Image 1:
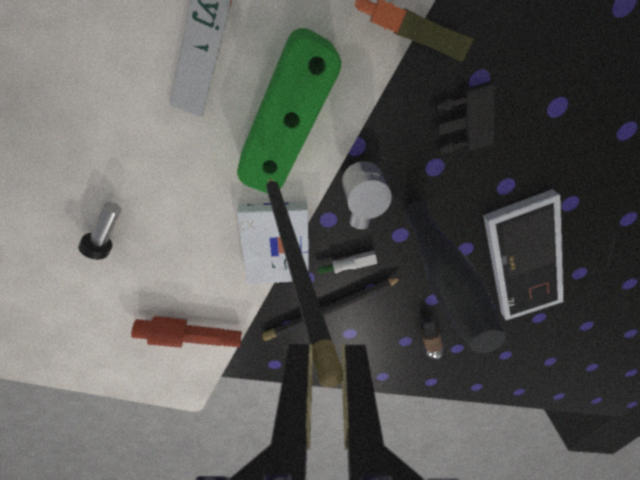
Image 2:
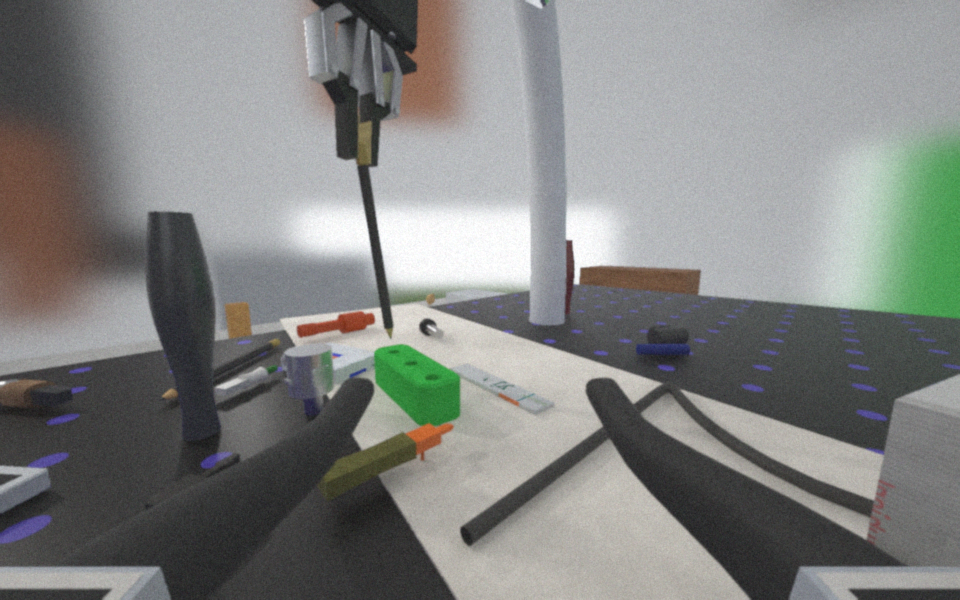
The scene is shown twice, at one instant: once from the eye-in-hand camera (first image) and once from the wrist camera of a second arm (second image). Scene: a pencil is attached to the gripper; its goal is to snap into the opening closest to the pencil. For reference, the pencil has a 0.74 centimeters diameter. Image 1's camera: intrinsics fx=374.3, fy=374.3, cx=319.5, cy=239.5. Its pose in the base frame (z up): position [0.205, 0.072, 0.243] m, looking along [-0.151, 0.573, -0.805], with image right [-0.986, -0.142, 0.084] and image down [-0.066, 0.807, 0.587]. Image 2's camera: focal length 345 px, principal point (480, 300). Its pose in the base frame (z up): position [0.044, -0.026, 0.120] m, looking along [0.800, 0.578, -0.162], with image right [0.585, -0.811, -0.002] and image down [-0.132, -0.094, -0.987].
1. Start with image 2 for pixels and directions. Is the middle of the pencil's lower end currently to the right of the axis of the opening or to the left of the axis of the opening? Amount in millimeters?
2 mm left
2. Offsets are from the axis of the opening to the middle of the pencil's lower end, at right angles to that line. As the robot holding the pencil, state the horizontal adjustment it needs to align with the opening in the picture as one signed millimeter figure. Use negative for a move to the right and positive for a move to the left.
-2 mm
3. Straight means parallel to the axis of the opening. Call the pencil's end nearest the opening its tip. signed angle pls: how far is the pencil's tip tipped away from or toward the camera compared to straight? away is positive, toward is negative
+7°
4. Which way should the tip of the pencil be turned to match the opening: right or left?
Left
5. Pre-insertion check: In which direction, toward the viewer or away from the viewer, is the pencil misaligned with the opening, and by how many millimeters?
Away from the viewer, 2 mm
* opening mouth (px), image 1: (269, 167)
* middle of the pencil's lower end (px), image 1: (269, 178)
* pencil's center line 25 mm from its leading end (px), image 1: (276, 200)
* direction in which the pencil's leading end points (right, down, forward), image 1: [-0.24, -0.57, 0.79]
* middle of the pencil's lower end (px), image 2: (390, 339)
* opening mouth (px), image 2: (394, 351)
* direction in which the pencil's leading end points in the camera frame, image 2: [0.07, 0.95, 0.30]
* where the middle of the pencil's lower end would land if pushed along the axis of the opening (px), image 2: (391, 350)
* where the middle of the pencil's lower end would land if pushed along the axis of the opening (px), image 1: (270, 171)
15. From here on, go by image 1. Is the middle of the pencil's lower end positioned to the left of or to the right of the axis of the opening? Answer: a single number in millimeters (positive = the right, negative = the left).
0
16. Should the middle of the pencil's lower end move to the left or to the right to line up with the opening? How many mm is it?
0 mm
